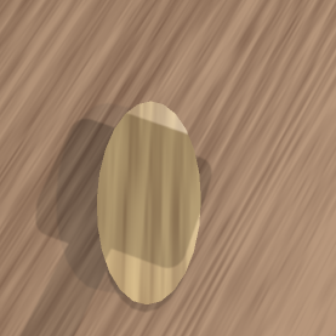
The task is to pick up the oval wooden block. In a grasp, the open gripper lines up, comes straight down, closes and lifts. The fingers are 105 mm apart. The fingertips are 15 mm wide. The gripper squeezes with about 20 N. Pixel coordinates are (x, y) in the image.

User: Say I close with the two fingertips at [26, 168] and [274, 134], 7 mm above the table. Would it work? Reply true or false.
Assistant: true
